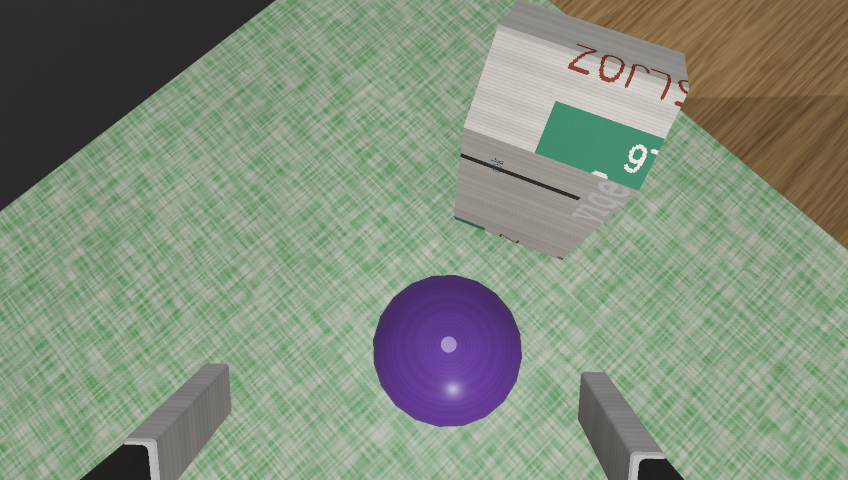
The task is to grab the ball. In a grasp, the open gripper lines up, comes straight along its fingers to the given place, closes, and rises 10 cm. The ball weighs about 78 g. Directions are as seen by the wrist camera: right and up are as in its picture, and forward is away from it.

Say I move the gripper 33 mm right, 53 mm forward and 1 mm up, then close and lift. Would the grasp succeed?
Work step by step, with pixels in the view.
Open fingertips: [360, 349] and [622, 355]
Their height above the table: 41 mm
Way in: clear.
The fingers overlap it by 22 mm from their tips.
Width at the pads: 58 mm
Once gripped, the pads press on it about 20° from head-on.
Weight: about 78 g
Center of mass: [447, 348]
The pads can hold that.
Answer: Yes

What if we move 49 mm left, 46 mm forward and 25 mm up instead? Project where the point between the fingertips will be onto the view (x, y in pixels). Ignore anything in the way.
[282, 293]

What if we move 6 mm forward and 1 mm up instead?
[403, 383]
